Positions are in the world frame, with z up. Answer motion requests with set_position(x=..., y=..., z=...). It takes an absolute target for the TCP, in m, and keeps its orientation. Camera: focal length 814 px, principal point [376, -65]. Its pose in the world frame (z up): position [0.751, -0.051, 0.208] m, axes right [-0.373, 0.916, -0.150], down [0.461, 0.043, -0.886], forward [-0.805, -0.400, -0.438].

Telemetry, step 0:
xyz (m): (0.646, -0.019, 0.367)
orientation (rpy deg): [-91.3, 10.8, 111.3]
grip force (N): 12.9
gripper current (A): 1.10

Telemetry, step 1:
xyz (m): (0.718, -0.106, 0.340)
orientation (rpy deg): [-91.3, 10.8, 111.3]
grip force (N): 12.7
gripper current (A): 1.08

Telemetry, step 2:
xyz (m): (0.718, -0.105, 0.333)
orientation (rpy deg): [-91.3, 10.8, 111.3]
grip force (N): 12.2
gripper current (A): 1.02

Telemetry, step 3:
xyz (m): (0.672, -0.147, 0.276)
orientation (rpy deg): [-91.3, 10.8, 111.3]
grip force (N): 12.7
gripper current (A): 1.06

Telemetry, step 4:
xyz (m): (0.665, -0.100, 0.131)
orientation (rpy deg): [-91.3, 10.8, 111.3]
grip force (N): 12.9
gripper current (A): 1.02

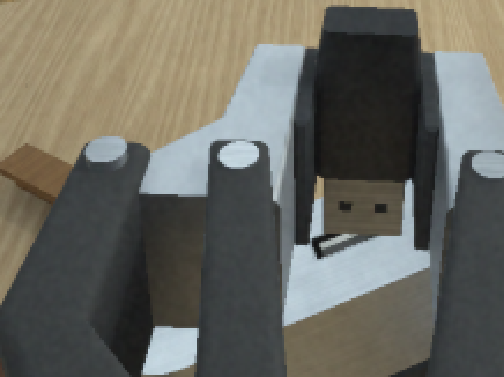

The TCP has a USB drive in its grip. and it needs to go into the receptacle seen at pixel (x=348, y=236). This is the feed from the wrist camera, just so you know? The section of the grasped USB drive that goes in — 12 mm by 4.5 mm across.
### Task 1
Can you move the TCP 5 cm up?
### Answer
set_position(x=0.665, y=-0.100, z=0.181)
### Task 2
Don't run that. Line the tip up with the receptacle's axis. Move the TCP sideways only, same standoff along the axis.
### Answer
set_position(x=0.659, y=-0.107, z=0.131)
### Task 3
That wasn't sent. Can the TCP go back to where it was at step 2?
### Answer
set_position(x=0.718, y=-0.105, z=0.333)
